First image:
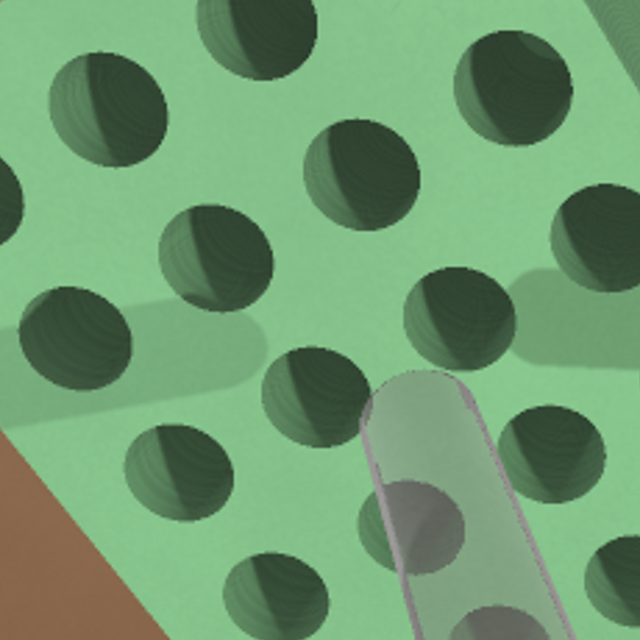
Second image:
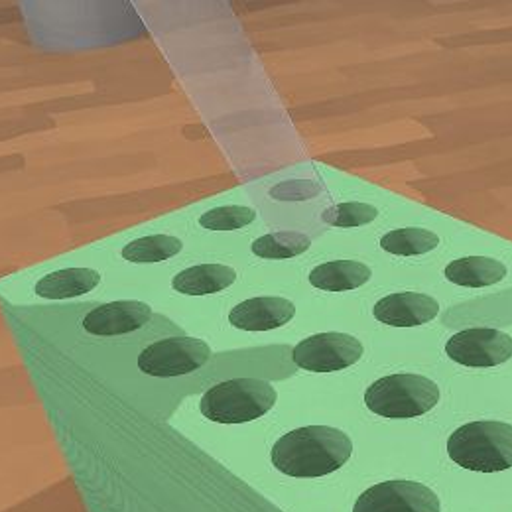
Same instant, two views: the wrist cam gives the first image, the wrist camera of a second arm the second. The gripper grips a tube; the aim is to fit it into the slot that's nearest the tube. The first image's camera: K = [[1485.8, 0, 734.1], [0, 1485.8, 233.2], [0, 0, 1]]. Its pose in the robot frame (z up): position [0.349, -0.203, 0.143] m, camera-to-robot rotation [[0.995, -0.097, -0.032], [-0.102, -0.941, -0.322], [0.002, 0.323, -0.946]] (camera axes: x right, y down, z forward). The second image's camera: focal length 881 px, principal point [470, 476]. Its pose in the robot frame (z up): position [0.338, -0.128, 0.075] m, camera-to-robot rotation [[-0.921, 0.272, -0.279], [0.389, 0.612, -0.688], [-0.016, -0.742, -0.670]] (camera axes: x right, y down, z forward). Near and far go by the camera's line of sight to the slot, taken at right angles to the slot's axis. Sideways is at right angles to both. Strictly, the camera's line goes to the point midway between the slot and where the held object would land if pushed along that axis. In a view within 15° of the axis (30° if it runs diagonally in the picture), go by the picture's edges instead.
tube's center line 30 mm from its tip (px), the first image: [476, 586]
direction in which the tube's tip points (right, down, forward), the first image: [-0.35, -0.36, 0.86]
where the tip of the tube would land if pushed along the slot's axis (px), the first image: [459, 325]
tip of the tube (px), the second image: [309, 228]
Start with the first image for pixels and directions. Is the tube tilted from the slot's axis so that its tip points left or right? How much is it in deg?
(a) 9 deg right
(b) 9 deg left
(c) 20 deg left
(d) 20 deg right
c
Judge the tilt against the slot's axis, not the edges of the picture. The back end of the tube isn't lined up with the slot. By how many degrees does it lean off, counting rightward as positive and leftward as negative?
+20°
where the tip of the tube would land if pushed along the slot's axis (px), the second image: [327, 349]
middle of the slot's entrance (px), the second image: [327, 351]
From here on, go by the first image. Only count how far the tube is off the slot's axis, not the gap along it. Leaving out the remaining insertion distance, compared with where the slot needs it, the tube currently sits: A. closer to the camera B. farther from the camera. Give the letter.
B
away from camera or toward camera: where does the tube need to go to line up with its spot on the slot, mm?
toward camera, 0.6 mm
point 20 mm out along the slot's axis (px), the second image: [313, 253]
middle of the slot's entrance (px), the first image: [459, 319]
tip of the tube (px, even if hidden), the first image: [418, 417]
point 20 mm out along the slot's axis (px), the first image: [426, 392]
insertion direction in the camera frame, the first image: [0.00, -0.32, 0.95]
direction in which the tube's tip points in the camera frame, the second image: [0.37, 0.67, 0.65]
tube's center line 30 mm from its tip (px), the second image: [209, 54]
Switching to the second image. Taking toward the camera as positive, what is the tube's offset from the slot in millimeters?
-0.7 mm
